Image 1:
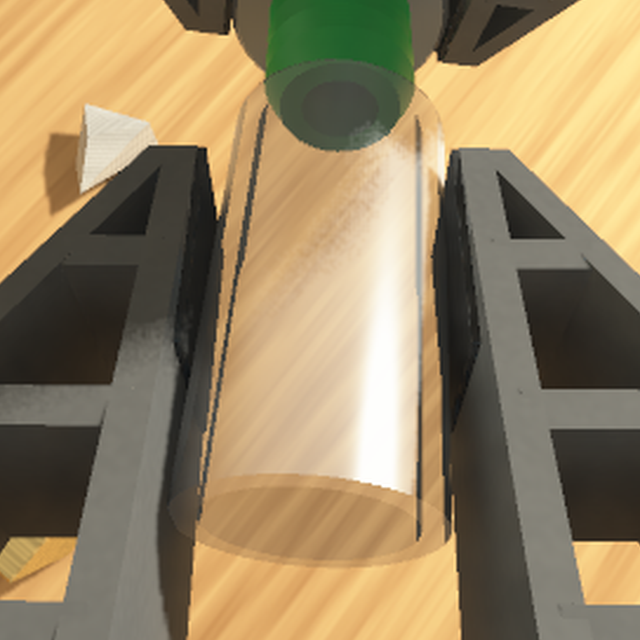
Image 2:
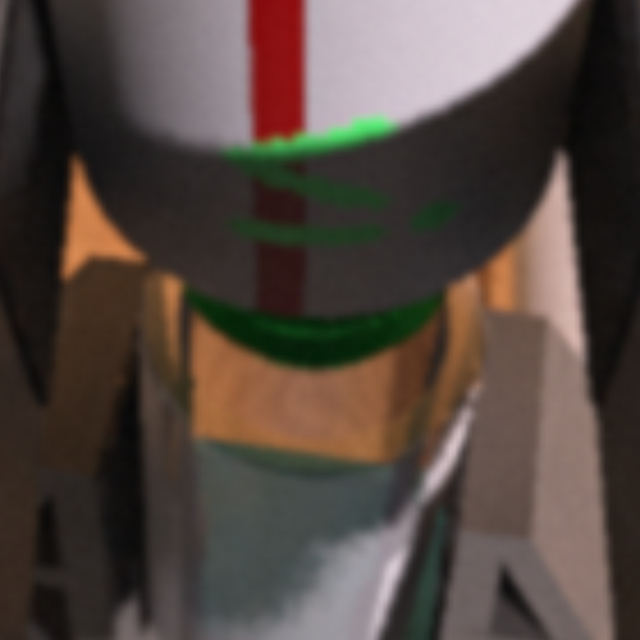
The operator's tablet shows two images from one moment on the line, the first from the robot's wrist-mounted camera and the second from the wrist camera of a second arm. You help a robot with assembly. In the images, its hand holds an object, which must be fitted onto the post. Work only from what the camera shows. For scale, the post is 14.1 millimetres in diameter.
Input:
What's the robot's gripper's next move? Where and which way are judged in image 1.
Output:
Swing the object's back end 3° to the right, pivoting on its leading end. Then push it straight on.
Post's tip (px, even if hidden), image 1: (339, 110)
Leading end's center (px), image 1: (339, 137)
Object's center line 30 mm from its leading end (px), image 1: (314, 457)
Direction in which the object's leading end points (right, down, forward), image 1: [0.06, -0.82, 0.57]
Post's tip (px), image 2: (315, 277)
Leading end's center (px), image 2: (314, 315)
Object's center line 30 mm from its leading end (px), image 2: (284, 555)
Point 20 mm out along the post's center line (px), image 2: (312, 464)
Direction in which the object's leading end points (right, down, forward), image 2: [0.07, -0.64, -0.76]
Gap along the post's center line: 0.004 m
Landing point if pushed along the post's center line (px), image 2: (315, 277)
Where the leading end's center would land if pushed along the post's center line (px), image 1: (339, 110)
